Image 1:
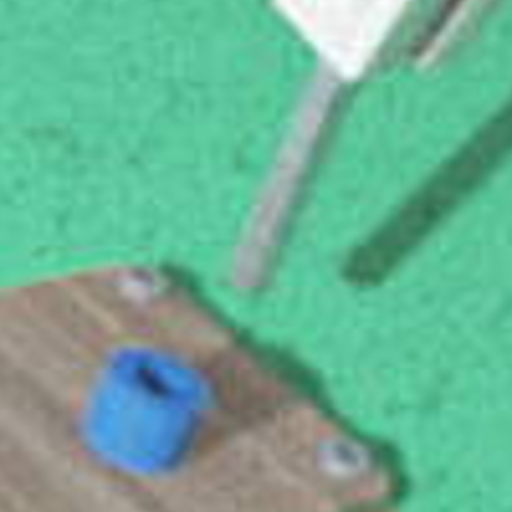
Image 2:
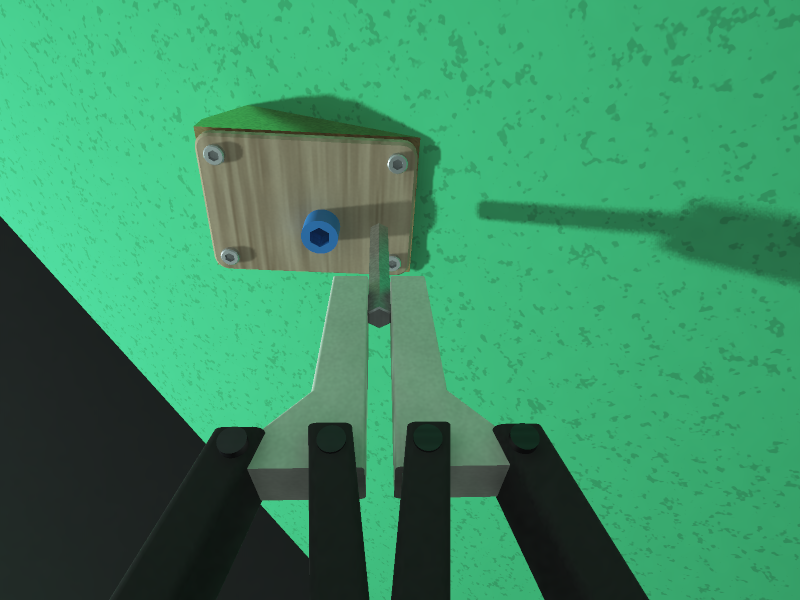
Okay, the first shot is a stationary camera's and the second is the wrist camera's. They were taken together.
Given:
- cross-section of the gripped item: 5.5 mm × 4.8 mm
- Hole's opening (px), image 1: (160, 379)
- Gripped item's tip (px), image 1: (249, 283)
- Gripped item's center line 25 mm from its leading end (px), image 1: (337, 80)
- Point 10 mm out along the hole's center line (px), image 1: (196, 299)
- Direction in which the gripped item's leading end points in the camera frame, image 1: [-0.35, 0.87, 0.36]
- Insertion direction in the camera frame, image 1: [-0.36, 0.85, 0.39]
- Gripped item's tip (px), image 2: (379, 231)
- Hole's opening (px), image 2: (319, 237)
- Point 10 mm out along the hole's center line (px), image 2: (315, 254)
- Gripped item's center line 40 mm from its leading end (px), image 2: (379, 314)
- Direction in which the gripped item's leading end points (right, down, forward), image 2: [-0.03, -0.54, 0.84]
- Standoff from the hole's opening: 4.9 mm
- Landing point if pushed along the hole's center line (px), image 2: (379, 223)
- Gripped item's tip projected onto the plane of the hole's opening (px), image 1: (232, 320)
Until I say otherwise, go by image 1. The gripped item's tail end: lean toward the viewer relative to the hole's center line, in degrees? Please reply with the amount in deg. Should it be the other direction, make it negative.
-2
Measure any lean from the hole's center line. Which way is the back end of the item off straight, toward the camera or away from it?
Away from the camera, by 2°.
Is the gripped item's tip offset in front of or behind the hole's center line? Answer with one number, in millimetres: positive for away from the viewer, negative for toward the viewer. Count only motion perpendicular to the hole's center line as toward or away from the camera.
17.4
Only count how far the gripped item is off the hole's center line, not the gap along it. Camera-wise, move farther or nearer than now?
Nearer
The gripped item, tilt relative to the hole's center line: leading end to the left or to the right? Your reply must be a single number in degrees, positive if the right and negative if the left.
1
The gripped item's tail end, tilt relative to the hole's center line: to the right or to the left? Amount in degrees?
Left, 1°
